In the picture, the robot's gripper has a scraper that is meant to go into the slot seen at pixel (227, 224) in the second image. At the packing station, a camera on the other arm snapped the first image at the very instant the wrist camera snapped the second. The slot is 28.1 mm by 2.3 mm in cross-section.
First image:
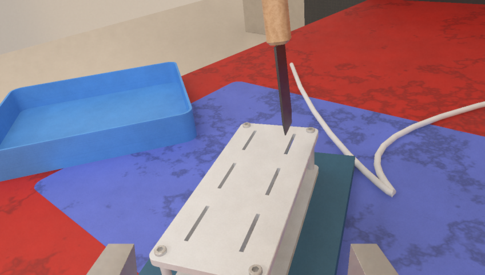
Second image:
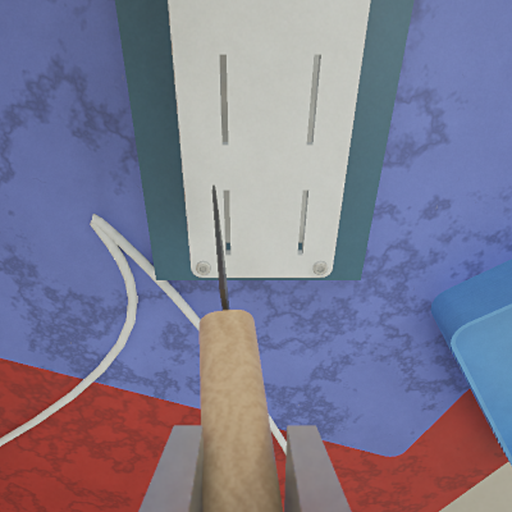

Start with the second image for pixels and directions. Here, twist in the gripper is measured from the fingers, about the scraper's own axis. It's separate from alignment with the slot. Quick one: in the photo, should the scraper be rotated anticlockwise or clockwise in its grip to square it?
It should be rotated clockwise in its grip.
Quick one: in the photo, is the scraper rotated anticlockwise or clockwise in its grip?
It's rotated anticlockwise in its grip.
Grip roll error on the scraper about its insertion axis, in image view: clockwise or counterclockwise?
counterclockwise
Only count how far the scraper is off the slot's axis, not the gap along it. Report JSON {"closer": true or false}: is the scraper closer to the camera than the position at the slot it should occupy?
{"closer": true}
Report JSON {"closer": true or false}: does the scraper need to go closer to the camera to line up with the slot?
{"closer": false}
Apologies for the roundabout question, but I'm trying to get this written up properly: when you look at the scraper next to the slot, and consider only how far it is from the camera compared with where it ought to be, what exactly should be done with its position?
Move it farther from the camera
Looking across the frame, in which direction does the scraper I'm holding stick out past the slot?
To the left.
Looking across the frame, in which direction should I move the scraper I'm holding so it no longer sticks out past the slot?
To the right.
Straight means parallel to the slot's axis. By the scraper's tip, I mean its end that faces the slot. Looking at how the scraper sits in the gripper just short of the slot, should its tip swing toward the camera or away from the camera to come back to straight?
Its tip should swing 7° away from the camera.
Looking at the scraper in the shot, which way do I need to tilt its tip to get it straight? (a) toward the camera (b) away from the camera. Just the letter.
b
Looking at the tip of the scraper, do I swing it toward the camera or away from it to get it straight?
Away
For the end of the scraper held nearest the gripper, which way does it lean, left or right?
right
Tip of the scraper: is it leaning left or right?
Left.
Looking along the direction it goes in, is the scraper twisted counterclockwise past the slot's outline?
Yes.
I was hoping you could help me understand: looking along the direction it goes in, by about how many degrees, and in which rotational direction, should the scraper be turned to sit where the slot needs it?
4° clockwise
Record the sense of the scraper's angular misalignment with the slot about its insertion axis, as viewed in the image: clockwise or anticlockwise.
anticlockwise
